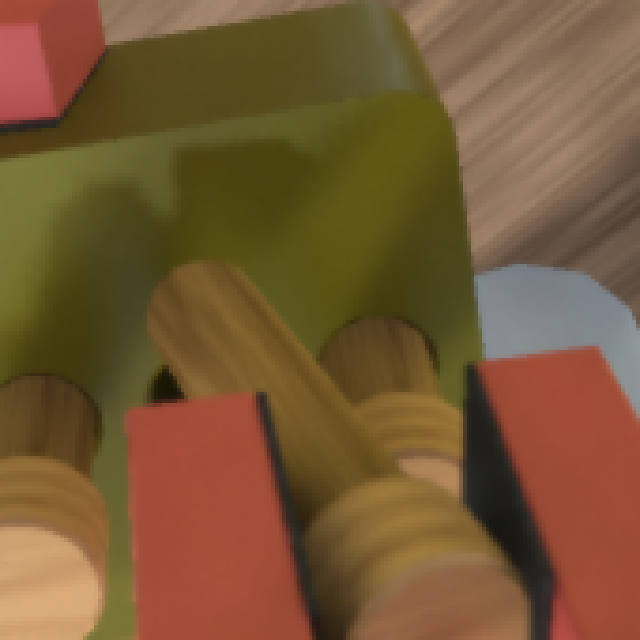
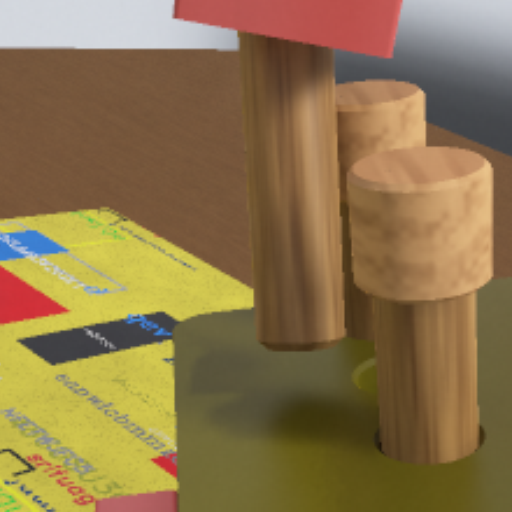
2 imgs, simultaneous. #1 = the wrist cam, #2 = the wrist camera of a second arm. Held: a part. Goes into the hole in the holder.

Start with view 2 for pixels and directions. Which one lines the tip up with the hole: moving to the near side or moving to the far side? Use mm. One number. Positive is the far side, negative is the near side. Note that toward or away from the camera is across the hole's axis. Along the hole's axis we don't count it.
+0.2
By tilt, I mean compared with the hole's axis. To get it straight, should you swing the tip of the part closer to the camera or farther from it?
farther
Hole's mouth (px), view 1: (208, 400)
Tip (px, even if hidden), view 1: (198, 308)
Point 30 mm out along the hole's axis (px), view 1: (220, 601)
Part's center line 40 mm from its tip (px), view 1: (395, 579)
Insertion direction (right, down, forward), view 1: [-0.05, -0.43, 0.90]
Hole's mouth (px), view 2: (402, 373)
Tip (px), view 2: (301, 346)
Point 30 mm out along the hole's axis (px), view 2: (386, 64)
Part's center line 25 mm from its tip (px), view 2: (287, 80)
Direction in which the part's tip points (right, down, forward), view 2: [0.04, 0.97, 0.25]
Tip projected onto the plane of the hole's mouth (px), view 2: (304, 381)
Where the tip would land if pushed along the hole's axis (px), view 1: (197, 288)
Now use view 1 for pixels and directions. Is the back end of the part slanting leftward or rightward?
It slants rightward.
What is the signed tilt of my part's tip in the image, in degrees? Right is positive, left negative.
-15°
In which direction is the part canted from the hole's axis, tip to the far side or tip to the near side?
Near side
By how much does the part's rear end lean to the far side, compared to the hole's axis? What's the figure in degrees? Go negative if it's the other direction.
+2
